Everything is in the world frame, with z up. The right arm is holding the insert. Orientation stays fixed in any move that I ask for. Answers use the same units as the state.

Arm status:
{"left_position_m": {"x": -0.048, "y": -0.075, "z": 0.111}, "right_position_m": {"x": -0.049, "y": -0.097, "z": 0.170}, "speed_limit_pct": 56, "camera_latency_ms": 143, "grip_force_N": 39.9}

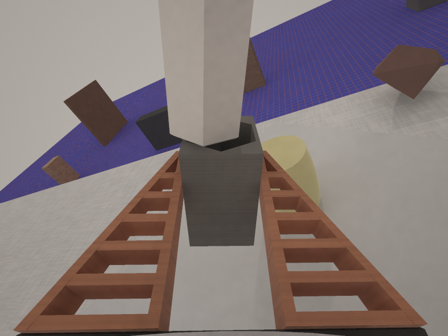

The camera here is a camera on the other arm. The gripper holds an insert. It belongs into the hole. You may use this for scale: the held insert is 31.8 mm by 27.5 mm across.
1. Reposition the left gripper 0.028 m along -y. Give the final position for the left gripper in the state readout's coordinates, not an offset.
{"x": -0.048, "y": -0.103, "z": 0.111}
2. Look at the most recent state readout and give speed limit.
56%
